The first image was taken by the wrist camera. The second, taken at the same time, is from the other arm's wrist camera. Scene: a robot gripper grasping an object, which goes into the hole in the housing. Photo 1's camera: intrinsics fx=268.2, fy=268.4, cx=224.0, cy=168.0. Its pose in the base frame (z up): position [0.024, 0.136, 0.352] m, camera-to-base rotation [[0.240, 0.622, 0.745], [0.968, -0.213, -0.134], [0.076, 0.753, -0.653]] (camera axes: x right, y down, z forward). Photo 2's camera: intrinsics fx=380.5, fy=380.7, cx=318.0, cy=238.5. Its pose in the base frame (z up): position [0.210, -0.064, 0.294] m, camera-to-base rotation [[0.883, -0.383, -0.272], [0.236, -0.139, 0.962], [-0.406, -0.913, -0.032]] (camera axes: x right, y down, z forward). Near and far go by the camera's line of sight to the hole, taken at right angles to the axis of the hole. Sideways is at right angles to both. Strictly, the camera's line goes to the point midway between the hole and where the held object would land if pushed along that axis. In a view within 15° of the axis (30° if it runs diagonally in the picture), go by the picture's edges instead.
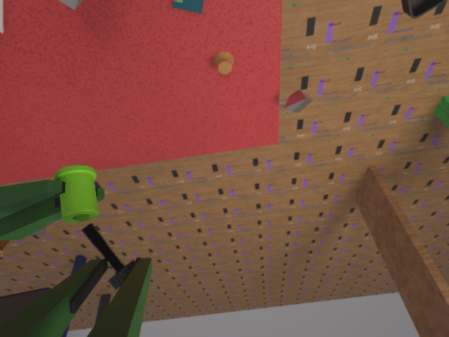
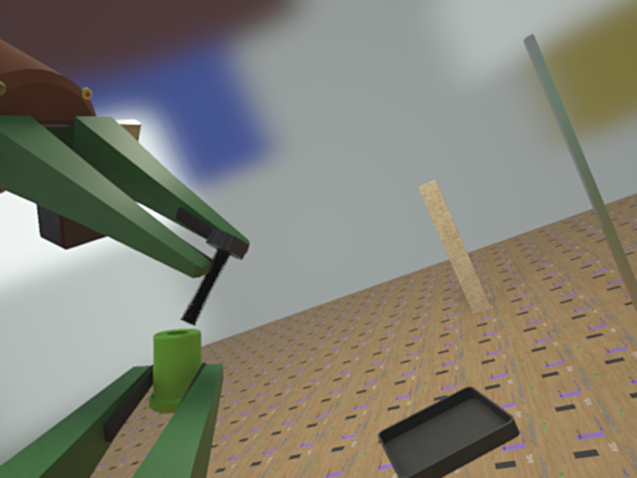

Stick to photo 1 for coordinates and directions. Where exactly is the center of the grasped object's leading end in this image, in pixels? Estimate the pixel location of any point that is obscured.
[86, 226]

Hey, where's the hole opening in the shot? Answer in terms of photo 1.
[81, 217]

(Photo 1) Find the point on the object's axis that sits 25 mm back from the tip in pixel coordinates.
[118, 266]

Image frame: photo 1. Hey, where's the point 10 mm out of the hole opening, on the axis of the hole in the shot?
[83, 237]

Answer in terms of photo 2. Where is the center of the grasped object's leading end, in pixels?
[187, 322]

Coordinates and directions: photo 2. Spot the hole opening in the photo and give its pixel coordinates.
[177, 332]

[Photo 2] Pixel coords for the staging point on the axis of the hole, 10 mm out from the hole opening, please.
[177, 303]

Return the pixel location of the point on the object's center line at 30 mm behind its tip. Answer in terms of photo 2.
[227, 244]

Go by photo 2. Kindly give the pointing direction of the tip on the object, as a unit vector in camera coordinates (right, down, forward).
[-0.40, 0.89, -0.23]

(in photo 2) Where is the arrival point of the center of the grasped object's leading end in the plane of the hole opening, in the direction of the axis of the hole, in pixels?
[187, 333]

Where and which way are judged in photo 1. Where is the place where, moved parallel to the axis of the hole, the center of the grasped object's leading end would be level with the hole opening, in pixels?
[85, 219]

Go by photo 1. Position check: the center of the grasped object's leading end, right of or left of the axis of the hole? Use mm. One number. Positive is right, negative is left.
+1.8

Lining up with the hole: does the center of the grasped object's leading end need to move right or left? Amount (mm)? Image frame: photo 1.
left, 1.8 mm

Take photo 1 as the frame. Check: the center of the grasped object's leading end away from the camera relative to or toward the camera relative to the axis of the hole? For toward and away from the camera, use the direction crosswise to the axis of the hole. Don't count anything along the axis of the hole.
away

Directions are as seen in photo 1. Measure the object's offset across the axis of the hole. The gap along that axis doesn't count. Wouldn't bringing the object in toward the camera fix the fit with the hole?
Yes

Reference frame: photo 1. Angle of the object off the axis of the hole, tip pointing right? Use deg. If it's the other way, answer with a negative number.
-27

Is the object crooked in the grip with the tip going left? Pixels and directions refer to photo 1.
yes

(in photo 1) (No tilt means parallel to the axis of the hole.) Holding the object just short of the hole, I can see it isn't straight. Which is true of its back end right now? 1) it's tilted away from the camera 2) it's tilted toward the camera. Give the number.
1

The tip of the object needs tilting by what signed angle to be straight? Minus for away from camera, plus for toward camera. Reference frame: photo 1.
-8°

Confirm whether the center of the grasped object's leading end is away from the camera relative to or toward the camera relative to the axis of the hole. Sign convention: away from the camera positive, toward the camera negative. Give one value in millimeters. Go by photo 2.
-3.7

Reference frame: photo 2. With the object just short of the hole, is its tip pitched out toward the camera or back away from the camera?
Out toward the camera

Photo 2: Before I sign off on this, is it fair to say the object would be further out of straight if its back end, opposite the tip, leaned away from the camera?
Yes
